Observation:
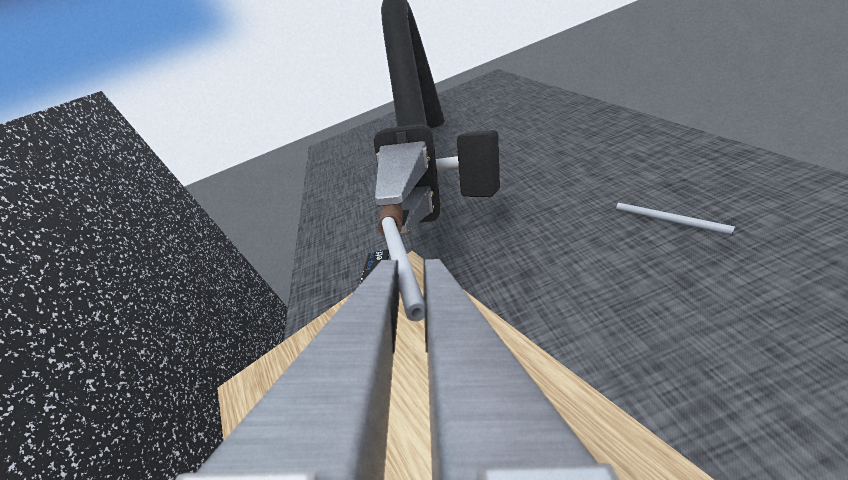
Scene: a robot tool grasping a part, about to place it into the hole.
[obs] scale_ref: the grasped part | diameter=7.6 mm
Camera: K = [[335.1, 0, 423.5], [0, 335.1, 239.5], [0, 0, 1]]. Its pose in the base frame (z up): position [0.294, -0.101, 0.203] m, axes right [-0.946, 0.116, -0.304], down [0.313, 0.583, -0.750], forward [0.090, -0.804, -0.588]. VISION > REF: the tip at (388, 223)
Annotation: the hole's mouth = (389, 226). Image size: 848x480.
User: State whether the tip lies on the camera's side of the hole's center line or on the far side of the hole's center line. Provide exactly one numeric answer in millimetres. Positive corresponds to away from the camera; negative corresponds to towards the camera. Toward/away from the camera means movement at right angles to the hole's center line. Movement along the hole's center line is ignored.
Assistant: -4.1

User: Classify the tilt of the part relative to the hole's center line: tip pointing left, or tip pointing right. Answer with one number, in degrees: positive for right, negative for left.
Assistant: -9

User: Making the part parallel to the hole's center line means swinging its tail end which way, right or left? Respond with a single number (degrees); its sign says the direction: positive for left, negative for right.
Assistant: +9

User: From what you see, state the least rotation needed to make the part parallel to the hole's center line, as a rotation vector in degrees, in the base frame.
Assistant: [3, 2, -9]

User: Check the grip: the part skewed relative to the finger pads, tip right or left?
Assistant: left

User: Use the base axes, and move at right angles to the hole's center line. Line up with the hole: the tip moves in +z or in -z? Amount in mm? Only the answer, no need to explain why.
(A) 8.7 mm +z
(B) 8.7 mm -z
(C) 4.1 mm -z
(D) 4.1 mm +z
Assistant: C

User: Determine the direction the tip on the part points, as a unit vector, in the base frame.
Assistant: [0.16, -0.97, -0.20]

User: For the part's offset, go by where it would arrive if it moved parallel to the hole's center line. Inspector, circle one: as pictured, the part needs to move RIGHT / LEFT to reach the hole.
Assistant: Right
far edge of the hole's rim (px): (388, 233)
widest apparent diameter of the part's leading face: 13 px
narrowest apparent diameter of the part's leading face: 12 px
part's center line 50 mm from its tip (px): (399, 258)
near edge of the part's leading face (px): (389, 216)
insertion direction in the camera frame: [-0.04, -0.38, 0.92]
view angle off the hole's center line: 20°
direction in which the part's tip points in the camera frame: [-0.20, -0.37, 0.91]
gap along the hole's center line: 5.7 mm
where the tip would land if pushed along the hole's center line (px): (388, 219)
